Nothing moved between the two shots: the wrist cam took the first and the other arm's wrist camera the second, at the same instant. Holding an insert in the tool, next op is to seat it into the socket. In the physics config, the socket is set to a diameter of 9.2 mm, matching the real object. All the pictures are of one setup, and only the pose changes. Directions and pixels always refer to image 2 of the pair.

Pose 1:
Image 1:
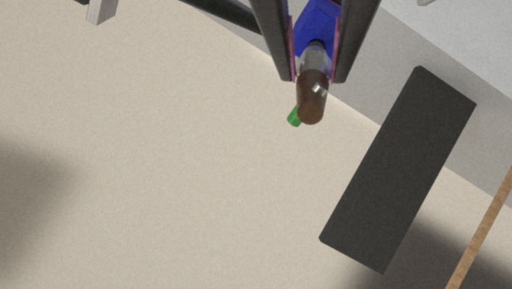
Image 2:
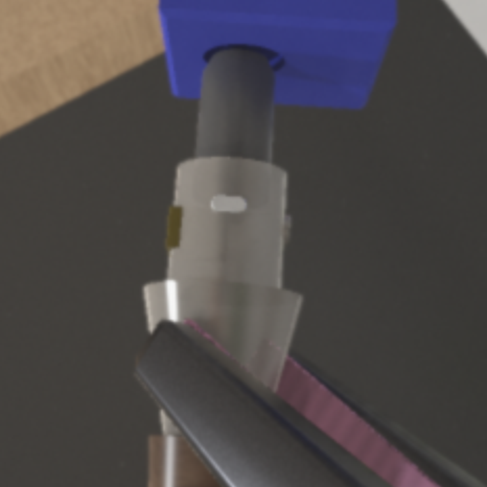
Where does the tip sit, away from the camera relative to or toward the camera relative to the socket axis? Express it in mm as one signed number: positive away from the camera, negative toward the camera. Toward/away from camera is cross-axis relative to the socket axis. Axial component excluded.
-0.2
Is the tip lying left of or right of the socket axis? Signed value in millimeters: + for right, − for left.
-0.4
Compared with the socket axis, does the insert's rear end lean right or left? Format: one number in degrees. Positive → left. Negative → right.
-0.1
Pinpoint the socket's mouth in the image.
(244, 60)
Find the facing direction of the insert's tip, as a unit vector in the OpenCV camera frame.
[0.05, -0.93, 0.38]
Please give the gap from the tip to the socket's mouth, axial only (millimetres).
0.2 mm

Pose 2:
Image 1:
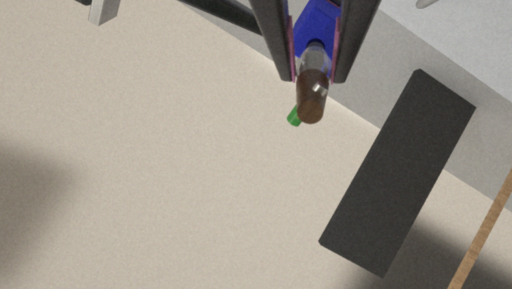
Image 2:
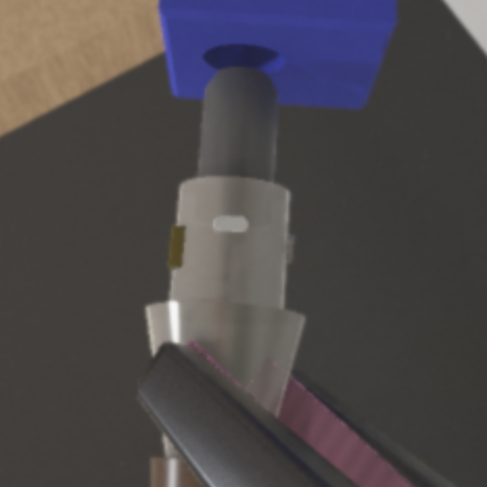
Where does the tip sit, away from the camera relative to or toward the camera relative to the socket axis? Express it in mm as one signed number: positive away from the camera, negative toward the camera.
0.0
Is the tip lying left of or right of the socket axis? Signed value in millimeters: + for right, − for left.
0.0
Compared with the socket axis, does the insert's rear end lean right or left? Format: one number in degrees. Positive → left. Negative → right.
0.0
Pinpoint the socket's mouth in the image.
(244, 60)
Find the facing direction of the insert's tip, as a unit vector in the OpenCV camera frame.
[0.05, -0.93, 0.38]
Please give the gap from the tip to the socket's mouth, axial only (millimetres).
2.1 mm

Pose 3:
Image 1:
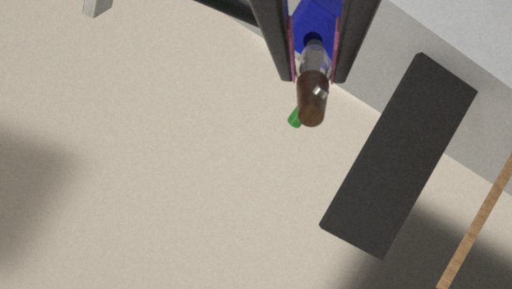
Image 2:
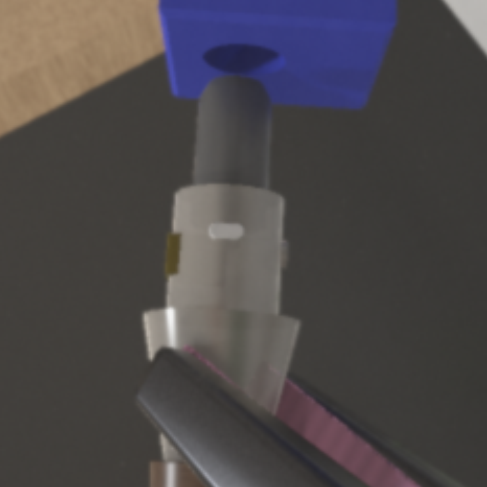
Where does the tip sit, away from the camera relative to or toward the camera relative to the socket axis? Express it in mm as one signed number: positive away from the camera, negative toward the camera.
1.8
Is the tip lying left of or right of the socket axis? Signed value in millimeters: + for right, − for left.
-0.6
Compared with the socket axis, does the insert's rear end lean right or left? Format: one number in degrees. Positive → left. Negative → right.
-0.6
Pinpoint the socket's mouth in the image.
(244, 60)
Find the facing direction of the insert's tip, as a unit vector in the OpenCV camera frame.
[0.04, -0.93, 0.37]
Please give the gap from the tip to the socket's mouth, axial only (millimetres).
2.4 mm

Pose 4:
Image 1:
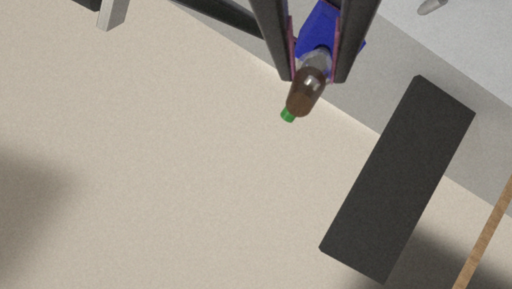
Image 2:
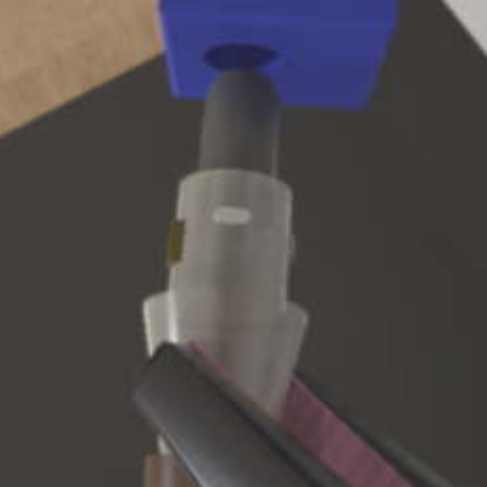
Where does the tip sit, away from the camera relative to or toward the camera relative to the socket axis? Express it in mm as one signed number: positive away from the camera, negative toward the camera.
0.1
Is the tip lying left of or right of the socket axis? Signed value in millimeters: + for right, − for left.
0.2
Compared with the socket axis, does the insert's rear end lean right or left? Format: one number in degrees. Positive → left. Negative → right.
0.6
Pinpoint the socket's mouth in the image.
(244, 60)
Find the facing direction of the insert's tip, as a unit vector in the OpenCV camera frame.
[0.06, -0.87, 0.49]
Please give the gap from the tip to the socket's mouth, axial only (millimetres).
2.6 mm

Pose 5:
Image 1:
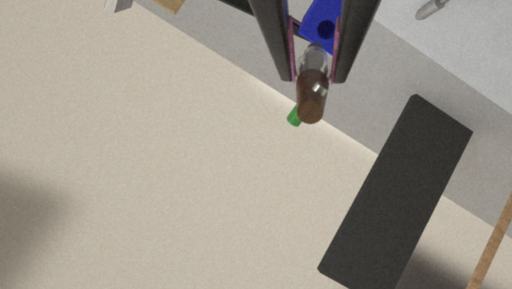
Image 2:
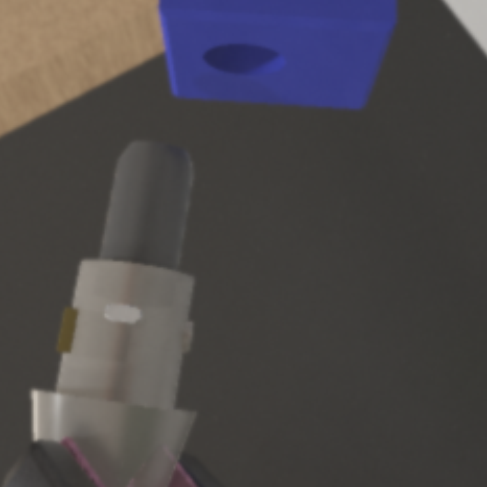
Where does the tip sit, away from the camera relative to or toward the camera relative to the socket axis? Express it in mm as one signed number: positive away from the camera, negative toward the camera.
0.0
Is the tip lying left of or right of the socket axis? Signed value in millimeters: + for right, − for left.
-8.4
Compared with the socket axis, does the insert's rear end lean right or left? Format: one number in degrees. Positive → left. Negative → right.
4.0
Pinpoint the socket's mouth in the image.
(244, 60)
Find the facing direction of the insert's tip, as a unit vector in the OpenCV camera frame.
[0.13, -0.93, 0.34]
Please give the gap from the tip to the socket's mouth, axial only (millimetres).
11.1 mm
